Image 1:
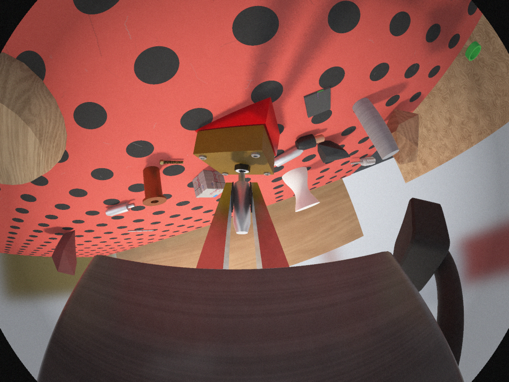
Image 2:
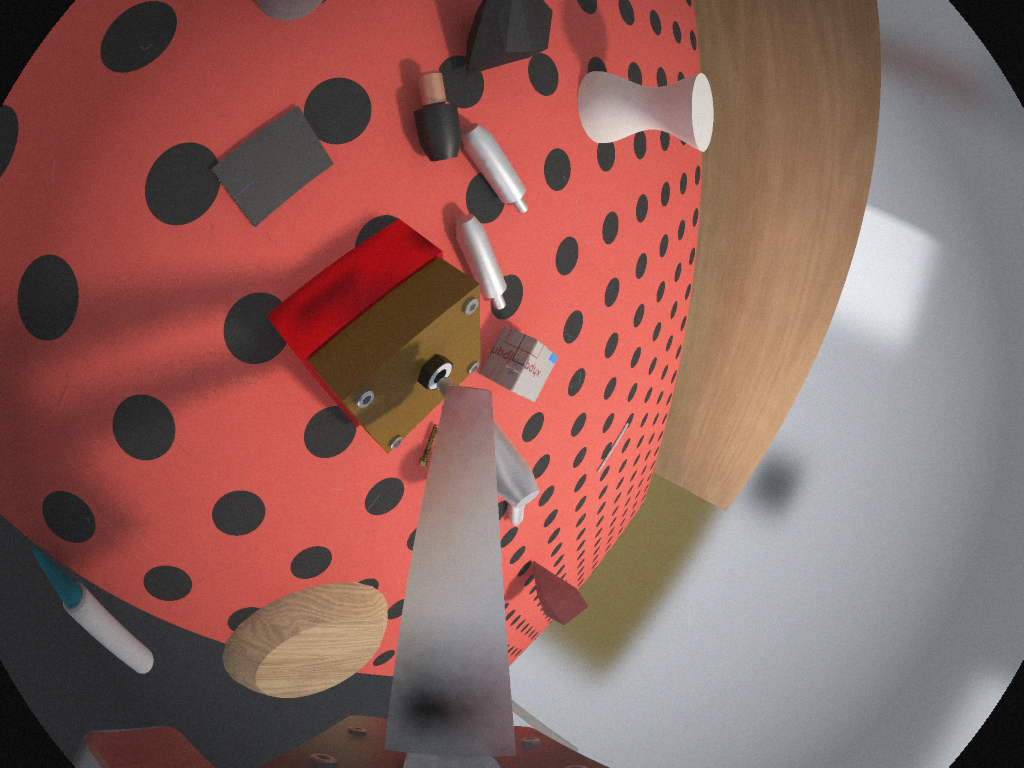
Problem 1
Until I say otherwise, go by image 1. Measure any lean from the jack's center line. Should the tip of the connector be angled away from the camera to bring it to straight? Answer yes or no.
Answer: no
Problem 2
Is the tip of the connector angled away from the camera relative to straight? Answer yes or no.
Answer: yes
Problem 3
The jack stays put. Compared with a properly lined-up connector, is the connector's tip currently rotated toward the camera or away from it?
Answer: The tip is rotated 18° away from the camera.
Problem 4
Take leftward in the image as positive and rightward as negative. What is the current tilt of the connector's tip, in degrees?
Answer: 4°
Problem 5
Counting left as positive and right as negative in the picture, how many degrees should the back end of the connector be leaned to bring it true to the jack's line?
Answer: 4°
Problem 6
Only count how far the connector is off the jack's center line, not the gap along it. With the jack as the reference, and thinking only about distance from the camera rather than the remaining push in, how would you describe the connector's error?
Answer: Closer to the camera than the target
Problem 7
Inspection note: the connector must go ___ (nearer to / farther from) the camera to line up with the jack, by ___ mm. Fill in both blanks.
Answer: Farther from, 0.8 mm
